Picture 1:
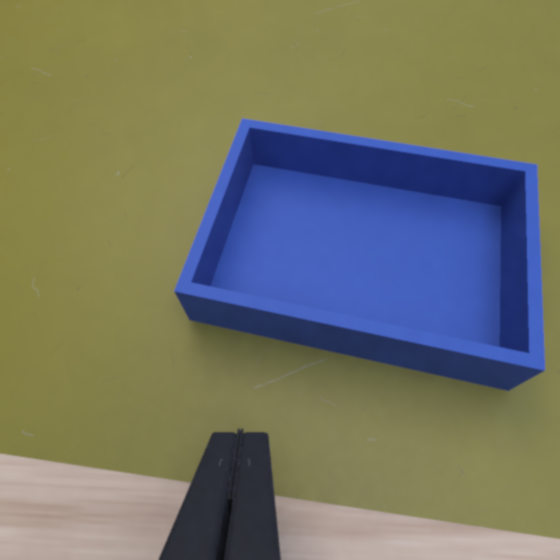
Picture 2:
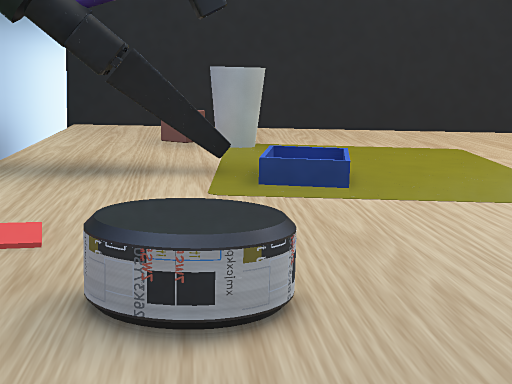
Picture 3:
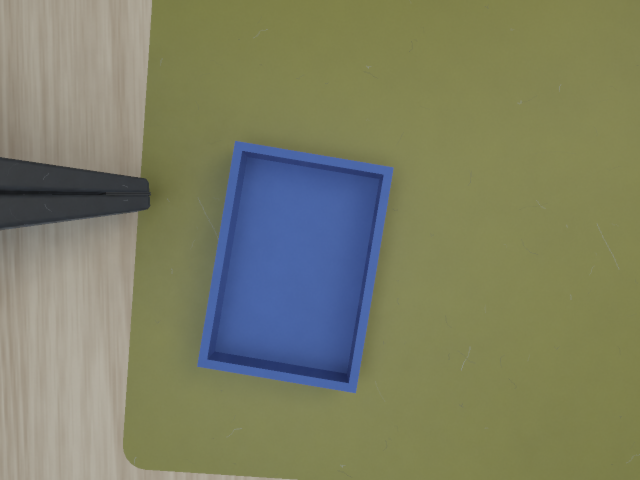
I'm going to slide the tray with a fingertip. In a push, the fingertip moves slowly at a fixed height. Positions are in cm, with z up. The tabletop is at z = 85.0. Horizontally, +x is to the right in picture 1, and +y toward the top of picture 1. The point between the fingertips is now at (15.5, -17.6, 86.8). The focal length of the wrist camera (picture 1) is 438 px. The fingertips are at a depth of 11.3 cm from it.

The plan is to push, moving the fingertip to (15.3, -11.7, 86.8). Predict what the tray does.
It slides, and turns clockwise by about 15° (seen from above).

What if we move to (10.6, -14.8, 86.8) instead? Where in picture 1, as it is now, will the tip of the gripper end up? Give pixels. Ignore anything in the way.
(76, 348)

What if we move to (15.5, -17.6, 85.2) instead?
(247, 460)
